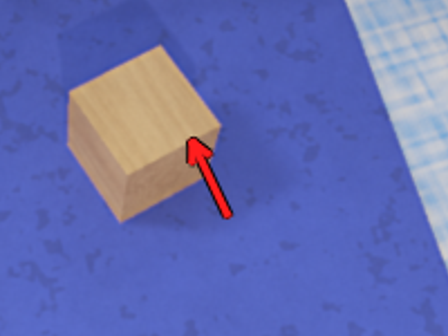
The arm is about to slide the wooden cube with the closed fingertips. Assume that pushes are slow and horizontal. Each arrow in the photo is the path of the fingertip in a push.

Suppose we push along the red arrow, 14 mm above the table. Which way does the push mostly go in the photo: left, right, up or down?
up

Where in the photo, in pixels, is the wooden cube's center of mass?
[140, 135]

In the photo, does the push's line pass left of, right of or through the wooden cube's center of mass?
Right of it

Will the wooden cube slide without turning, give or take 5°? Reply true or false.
false
